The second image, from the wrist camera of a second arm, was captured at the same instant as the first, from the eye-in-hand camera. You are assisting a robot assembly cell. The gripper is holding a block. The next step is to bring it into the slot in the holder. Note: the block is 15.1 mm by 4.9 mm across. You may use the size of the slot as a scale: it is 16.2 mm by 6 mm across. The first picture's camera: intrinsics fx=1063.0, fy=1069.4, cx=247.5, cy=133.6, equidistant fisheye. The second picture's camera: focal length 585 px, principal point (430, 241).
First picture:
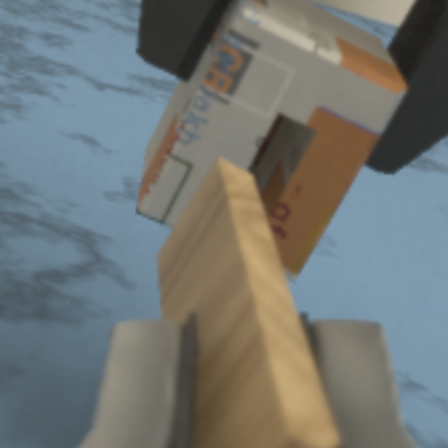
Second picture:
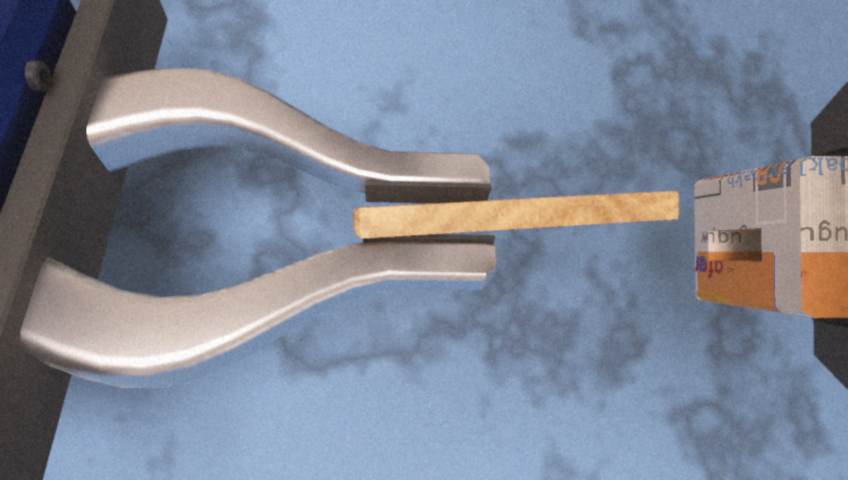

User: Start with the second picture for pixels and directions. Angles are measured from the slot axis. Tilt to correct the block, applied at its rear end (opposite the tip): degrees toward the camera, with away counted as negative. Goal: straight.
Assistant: -4°

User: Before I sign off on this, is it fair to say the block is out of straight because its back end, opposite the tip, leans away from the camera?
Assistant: No

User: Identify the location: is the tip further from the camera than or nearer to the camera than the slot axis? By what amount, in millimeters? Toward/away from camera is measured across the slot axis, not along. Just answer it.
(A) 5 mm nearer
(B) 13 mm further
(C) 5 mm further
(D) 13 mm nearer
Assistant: C

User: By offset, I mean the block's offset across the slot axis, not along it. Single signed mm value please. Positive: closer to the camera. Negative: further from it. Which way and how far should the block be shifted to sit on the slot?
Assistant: 5

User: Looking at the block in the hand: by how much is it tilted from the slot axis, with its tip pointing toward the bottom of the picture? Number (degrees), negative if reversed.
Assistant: -3

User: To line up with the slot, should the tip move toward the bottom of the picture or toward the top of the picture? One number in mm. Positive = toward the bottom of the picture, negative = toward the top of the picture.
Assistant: +8

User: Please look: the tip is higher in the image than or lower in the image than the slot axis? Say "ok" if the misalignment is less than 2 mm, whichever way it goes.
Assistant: higher

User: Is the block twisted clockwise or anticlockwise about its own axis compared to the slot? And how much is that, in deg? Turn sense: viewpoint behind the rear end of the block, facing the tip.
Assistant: 5° clockwise

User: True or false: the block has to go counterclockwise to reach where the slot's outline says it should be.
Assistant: True.

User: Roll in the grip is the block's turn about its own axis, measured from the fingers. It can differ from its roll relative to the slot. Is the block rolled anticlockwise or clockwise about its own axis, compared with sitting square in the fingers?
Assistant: clockwise
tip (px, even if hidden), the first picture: (203, 213)
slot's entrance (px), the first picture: (270, 172)
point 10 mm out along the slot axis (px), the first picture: (274, 202)
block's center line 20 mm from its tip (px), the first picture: (217, 286)
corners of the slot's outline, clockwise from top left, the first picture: (278, 112), (317, 130), (262, 229), (224, 212)
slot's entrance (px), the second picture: (733, 245)
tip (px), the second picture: (658, 204)
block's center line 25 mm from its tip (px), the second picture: (533, 211)
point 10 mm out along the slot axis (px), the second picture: (681, 245)
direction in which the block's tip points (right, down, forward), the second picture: [0.99, -0.06, 0.16]
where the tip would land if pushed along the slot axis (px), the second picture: (718, 204)
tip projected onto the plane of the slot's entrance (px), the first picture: (203, 175)

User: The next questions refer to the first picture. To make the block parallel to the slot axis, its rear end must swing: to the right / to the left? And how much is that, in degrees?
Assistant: 5° left

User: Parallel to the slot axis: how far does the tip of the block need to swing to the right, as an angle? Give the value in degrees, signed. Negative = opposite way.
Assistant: +5
